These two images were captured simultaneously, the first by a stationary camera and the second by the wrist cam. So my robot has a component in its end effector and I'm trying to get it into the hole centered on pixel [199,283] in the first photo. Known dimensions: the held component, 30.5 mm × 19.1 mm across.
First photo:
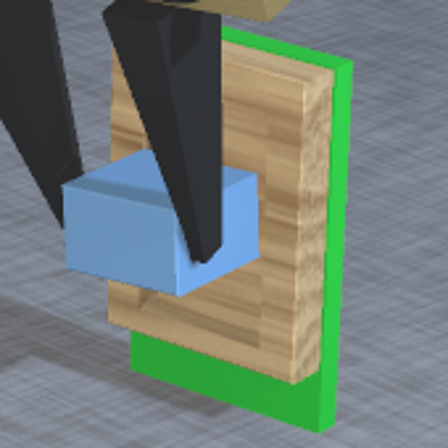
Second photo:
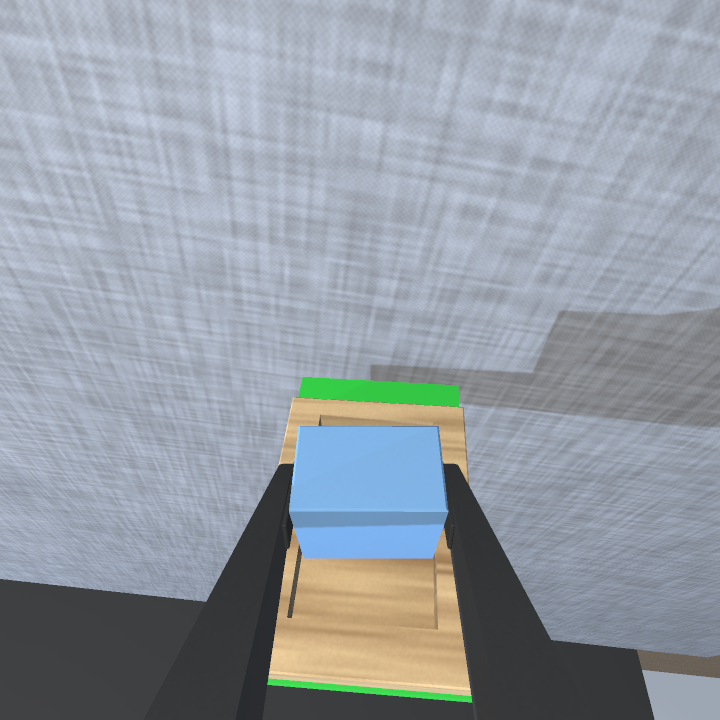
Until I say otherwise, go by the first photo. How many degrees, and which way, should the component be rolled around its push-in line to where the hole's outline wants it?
4° clockwise.
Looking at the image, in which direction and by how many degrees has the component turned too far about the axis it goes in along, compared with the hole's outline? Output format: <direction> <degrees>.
counterclockwise 4
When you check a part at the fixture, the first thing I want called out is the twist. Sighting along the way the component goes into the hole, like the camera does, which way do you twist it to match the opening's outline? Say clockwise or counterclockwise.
clockwise
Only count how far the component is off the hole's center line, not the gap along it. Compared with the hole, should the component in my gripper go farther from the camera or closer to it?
It should go farther from the camera.
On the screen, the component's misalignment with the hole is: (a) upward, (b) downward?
(a) upward
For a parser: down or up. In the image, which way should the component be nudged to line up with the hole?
down
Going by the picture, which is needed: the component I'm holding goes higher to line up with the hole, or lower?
lower
